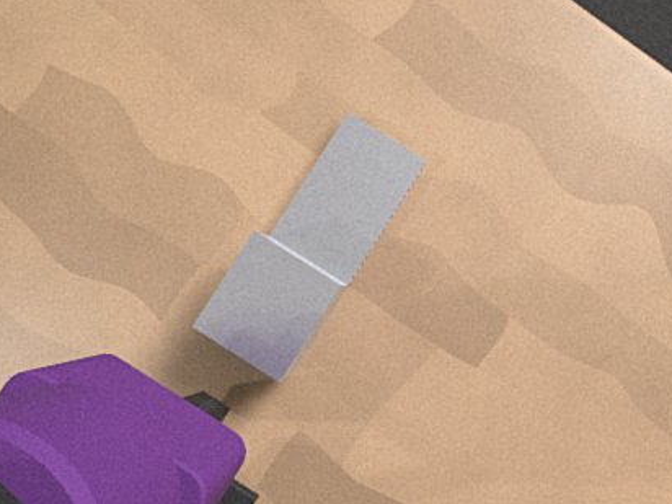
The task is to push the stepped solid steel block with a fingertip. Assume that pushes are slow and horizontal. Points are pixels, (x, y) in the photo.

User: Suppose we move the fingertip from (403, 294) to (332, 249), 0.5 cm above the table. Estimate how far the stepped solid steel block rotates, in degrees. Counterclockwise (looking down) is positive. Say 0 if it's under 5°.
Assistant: 22
